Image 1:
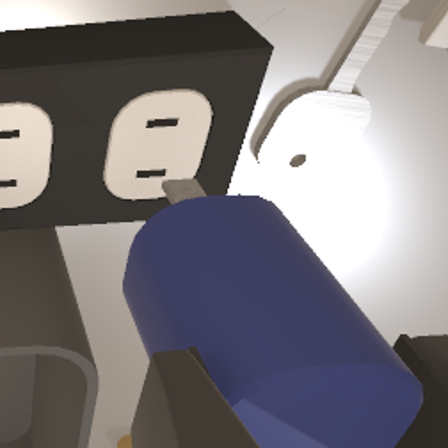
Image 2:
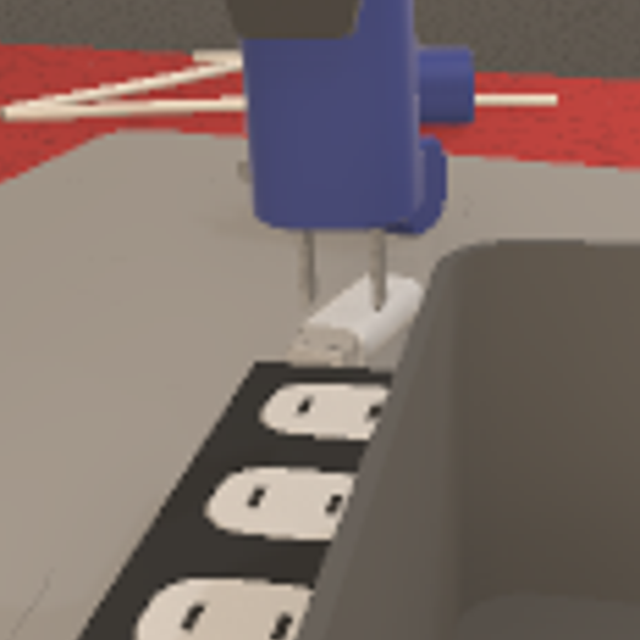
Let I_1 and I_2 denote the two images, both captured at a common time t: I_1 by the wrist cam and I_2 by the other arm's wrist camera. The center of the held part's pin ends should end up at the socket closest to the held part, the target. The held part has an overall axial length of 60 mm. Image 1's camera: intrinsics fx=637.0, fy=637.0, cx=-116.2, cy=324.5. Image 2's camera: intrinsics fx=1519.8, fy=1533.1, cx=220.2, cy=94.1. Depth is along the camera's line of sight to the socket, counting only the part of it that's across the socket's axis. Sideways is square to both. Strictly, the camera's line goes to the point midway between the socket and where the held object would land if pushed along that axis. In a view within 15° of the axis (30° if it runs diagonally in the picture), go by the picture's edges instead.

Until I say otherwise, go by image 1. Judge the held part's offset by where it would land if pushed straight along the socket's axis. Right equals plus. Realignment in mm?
3.2 mm
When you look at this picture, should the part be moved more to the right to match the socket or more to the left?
right
